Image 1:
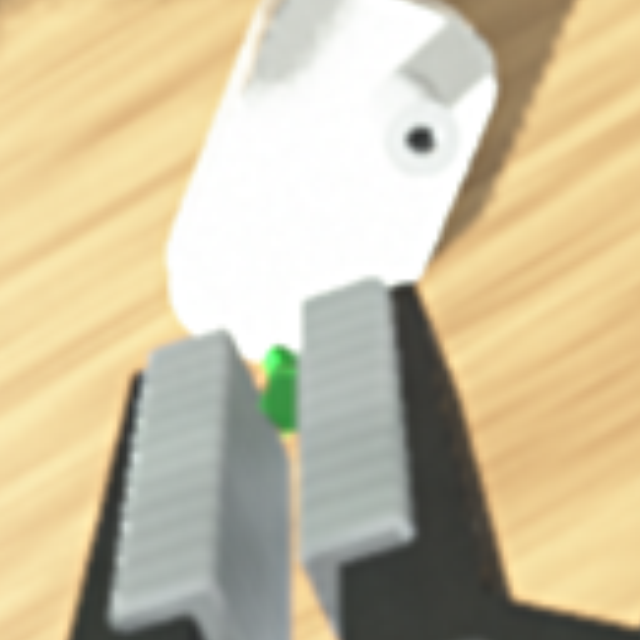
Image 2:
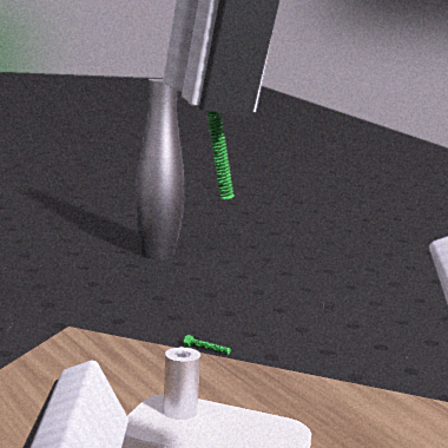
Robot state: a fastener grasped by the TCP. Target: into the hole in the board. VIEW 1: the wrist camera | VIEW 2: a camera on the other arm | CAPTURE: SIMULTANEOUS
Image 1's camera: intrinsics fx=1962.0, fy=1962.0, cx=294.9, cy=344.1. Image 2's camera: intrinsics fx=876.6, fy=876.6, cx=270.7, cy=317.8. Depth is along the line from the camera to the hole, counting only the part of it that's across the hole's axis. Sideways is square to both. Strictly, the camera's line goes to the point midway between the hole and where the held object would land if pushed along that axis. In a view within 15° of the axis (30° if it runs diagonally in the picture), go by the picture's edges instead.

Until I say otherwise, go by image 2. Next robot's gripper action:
Tilt the fastener's rear end 12° to the right, pivoting on its tip. Shift the fastener 7.9 mm to the left and 18.2 mm away from the viewer. Then push it straight in.
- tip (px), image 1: (279, 357)
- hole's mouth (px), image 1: (422, 141)
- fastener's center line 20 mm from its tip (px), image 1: (293, 393)
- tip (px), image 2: (227, 197)
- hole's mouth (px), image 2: (182, 354)
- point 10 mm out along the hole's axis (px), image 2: (184, 315)
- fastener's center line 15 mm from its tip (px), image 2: (215, 124)
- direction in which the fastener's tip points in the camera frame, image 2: [0.13, 0.92, 0.38]
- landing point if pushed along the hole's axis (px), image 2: (215, 387)
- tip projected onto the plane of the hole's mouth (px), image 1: (248, 217)
